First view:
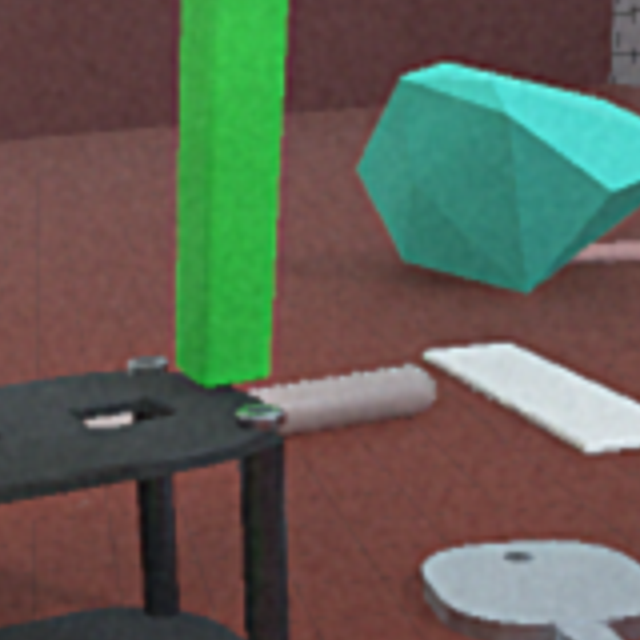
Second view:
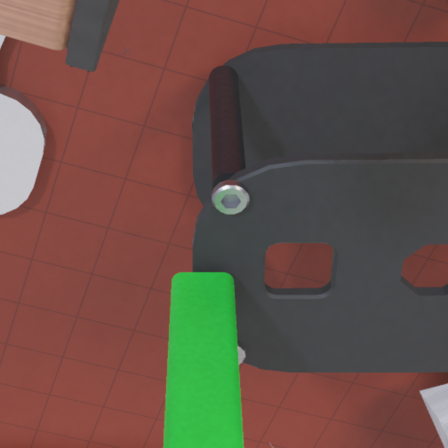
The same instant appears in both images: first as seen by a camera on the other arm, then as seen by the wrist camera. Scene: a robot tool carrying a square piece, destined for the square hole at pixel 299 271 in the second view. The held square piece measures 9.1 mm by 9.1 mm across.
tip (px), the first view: (221, 372)
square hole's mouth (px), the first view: (121, 411)
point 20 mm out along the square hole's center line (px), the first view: (110, 237)
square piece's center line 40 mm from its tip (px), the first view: (233, 24)
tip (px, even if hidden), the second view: (202, 296)
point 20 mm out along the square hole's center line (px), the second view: (314, 375)
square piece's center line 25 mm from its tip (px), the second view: (203, 413)
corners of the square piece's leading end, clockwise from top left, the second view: (175, 273), (230, 273), (229, 318), (176, 318)
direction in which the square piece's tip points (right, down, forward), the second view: [0.03, -0.39, 0.92]
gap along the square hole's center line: 2 mm
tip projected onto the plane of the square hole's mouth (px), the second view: (202, 288)
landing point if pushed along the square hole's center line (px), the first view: (222, 386)
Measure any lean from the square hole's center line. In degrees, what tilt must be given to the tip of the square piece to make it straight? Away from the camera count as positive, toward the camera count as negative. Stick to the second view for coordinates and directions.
-8.3°
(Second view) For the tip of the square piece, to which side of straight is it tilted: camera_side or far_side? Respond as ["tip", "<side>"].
["tip", "far_side"]
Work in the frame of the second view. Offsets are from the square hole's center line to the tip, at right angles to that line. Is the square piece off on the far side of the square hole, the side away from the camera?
Yes
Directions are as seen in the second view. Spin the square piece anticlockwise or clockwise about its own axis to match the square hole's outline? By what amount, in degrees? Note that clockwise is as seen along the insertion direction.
0.0°
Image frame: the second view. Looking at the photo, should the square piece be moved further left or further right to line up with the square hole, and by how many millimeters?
Further right, 15 mm
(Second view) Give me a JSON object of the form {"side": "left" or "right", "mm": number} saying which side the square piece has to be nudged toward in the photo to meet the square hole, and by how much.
{"side": "right", "mm": 15}
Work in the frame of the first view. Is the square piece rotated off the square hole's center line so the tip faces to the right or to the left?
left
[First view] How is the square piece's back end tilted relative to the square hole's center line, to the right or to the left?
right
